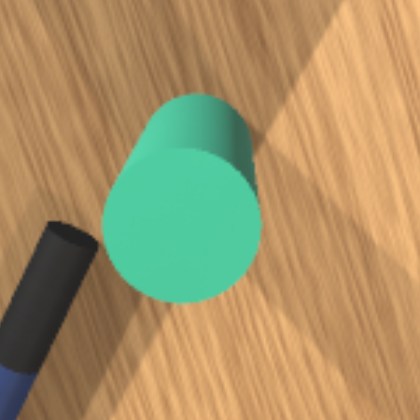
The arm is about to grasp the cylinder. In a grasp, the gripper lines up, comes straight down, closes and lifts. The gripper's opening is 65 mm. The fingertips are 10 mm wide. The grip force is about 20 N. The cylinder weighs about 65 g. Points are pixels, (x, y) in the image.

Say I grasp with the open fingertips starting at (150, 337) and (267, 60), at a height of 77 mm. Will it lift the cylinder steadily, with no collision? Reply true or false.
true
